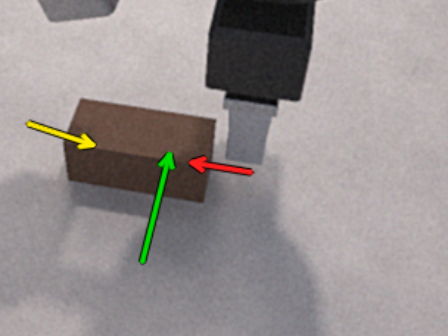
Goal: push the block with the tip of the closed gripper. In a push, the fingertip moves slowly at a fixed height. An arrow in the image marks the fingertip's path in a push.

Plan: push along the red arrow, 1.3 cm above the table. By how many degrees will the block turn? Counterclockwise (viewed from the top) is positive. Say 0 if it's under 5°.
0
